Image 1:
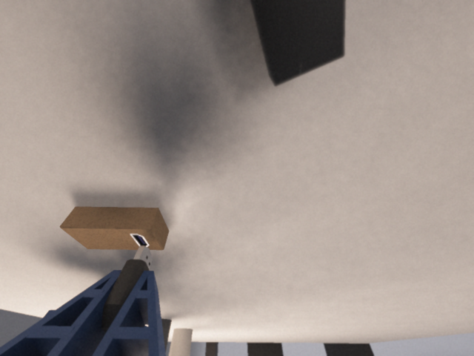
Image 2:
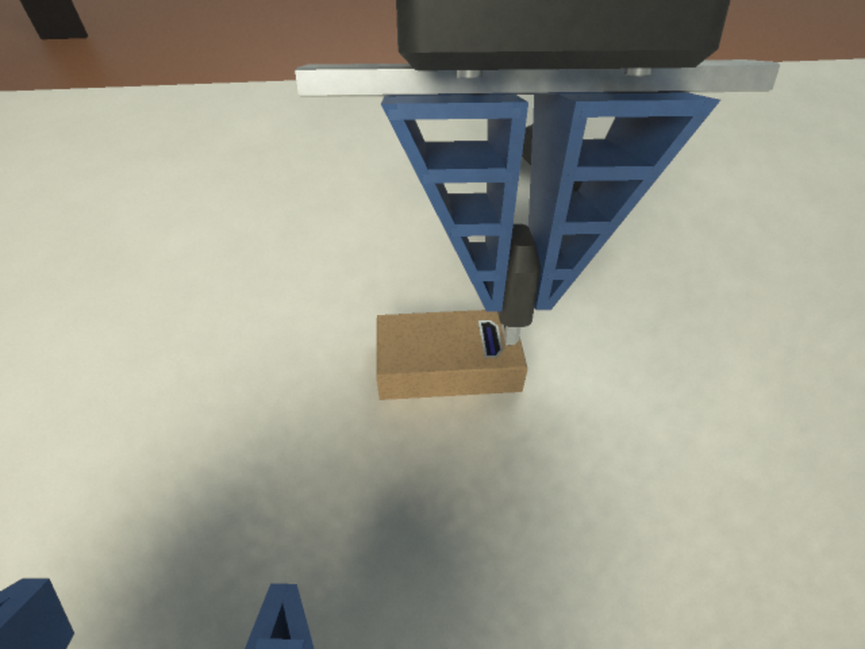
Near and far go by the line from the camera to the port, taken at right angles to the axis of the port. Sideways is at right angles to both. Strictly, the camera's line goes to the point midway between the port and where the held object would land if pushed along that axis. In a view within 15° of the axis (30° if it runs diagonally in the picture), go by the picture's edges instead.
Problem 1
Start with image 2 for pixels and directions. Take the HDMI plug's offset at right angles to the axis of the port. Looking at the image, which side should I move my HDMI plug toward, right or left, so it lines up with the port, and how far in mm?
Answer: Left, 5 mm
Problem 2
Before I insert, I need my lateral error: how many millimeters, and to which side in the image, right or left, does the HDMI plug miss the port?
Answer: 5 mm, right
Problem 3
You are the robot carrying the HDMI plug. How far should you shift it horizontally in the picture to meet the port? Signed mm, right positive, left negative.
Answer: -5 mm
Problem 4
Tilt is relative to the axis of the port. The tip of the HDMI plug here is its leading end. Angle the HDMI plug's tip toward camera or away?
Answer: away
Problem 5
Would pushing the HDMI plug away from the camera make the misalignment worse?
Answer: No
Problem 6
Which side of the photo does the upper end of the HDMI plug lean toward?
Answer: The left.
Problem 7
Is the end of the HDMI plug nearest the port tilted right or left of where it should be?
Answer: right
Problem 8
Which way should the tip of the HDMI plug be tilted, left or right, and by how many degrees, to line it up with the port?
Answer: Left, 2 degrees
